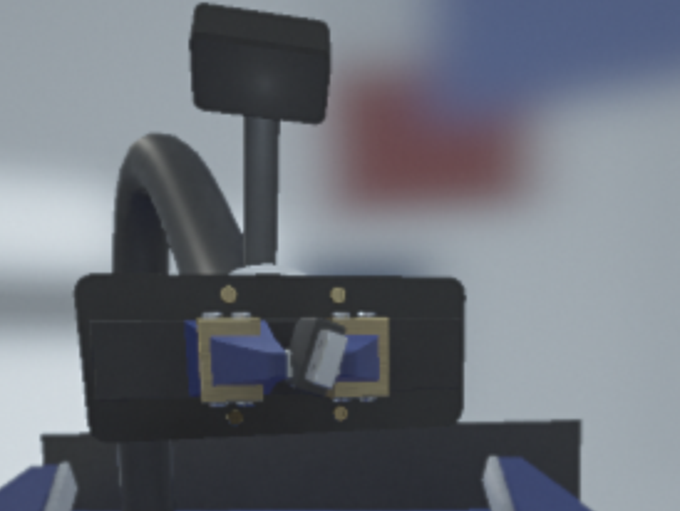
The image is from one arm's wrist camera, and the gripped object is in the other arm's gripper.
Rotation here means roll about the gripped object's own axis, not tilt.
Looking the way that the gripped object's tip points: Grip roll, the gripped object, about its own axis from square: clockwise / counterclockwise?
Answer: Counterclockwise
